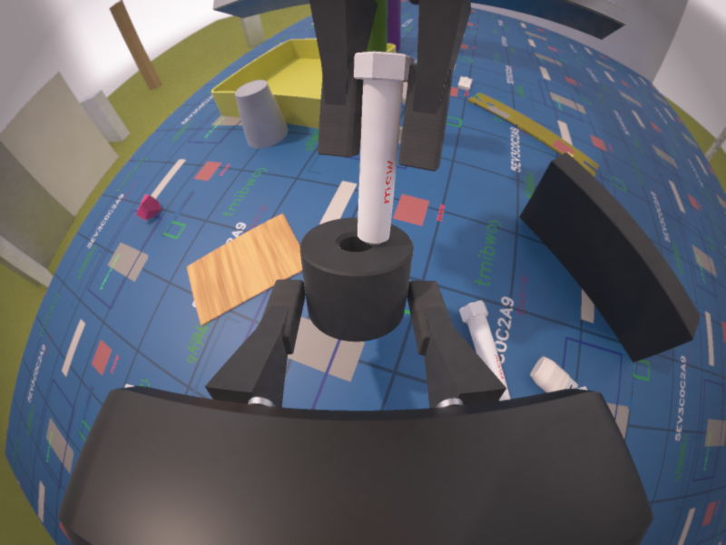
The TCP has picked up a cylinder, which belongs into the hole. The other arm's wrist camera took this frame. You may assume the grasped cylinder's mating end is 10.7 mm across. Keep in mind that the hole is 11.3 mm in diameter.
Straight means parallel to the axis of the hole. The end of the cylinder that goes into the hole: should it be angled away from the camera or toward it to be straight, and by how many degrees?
Toward the camera, 2°
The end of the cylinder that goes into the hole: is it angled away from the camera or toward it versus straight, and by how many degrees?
Away from the camera, 2°
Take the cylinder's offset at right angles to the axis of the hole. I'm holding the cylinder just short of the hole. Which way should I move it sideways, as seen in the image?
Left.
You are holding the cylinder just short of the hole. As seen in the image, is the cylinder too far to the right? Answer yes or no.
Yes
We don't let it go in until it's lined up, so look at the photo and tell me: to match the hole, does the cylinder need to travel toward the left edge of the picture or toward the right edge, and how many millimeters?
Toward the left edge, 5.8 mm
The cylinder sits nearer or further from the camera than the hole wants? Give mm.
Further, 1.1 mm.
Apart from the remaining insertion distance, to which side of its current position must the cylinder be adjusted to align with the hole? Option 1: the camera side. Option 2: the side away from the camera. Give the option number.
1
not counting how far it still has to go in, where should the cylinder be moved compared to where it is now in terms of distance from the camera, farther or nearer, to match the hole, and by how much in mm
nearer, 1.1 mm
